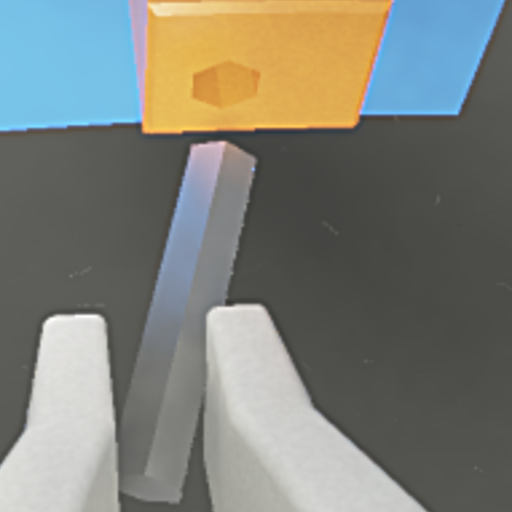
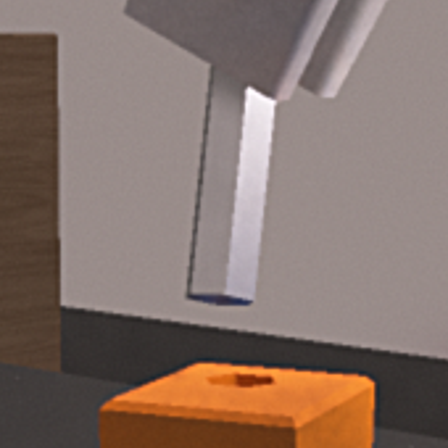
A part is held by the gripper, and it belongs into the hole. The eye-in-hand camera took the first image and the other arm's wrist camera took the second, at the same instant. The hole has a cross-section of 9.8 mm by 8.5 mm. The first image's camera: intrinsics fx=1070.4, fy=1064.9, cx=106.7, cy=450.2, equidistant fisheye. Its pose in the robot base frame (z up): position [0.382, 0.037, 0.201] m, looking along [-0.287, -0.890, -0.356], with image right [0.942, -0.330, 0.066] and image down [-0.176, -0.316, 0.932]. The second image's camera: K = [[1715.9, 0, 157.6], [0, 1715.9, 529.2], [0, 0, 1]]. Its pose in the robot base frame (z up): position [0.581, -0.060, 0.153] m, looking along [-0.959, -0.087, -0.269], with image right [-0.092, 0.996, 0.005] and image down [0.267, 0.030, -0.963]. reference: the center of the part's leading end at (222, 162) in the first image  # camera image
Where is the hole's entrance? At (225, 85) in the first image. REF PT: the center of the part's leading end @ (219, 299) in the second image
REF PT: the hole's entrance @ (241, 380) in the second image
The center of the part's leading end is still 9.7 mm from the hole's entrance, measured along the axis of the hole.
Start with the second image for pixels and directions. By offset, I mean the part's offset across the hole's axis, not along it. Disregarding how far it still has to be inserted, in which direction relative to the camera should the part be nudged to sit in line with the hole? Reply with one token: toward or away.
toward
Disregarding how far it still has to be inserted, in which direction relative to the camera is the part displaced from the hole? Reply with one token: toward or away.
away
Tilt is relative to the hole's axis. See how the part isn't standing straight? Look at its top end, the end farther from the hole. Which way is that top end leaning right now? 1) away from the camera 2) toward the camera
1
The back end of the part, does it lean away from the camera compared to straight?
Yes
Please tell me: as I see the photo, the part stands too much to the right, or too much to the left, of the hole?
Too much to the left
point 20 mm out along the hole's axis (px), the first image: (246, 213)
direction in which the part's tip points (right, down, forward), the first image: [0.24, -0.92, 0.32]
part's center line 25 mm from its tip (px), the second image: (240, 103)
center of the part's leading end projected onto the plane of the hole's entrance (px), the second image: (218, 376)
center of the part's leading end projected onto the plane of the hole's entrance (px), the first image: (213, 103)
